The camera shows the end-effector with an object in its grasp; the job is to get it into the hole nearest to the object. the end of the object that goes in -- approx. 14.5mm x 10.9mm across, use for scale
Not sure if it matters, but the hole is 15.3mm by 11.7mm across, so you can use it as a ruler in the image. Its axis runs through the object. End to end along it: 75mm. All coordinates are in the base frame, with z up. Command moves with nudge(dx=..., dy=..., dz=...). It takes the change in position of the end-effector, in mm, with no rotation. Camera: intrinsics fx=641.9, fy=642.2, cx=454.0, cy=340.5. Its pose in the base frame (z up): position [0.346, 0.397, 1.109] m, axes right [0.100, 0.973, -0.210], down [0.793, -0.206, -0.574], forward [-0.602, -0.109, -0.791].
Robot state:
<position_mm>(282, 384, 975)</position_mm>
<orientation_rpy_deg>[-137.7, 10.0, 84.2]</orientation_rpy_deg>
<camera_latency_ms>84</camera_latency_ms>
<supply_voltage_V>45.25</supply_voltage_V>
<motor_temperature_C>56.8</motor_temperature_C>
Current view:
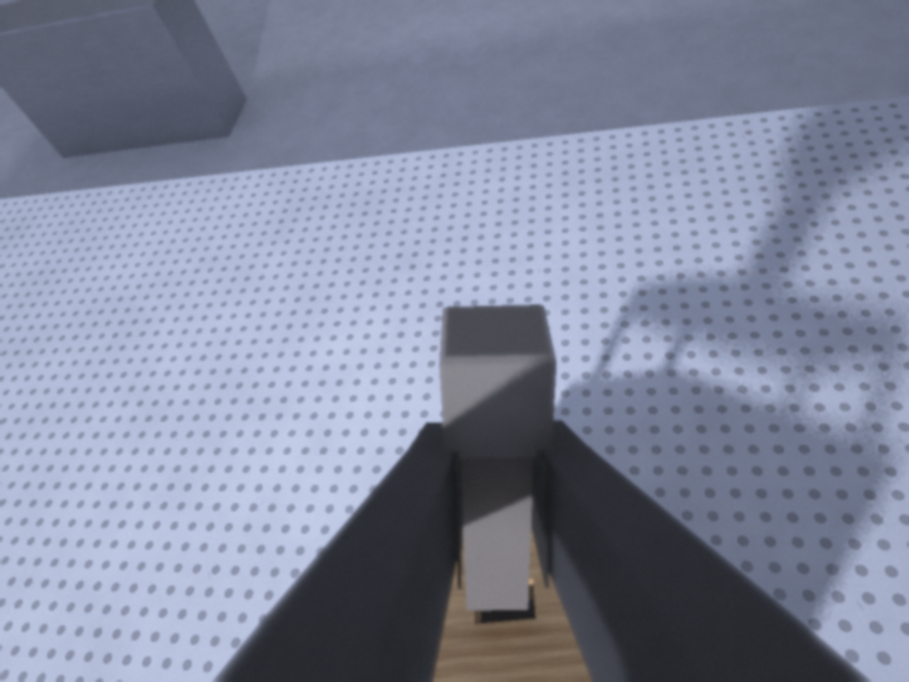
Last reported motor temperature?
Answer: 56.8 C
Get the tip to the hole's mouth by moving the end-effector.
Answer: nudge(dx=1, dy=1, dz=-5)
